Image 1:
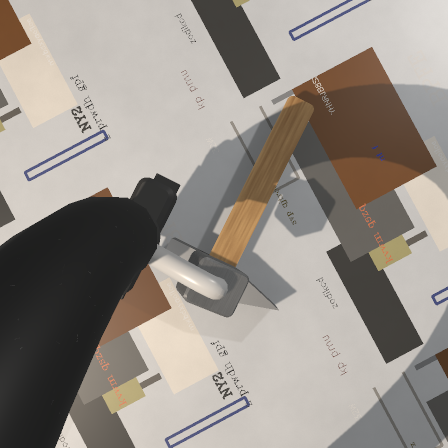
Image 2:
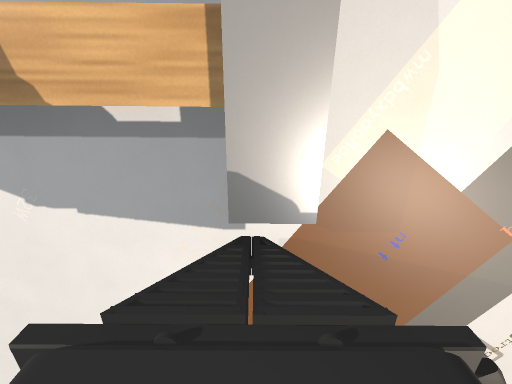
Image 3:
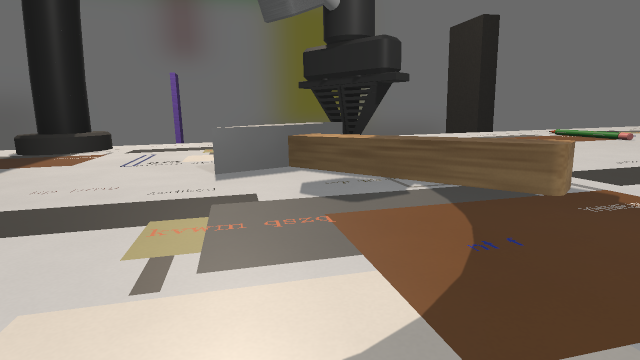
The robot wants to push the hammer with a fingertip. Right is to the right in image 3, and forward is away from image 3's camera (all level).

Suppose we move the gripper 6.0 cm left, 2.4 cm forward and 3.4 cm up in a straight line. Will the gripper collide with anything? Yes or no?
No
